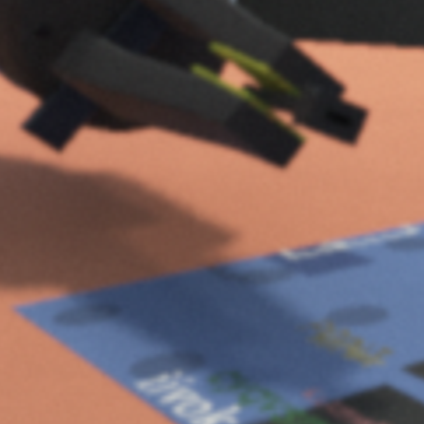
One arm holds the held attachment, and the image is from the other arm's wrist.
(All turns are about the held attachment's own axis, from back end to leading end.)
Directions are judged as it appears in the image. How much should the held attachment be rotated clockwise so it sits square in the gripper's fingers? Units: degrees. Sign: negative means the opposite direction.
15
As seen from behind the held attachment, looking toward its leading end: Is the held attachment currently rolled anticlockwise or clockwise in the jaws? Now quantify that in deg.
Clockwise, 15°
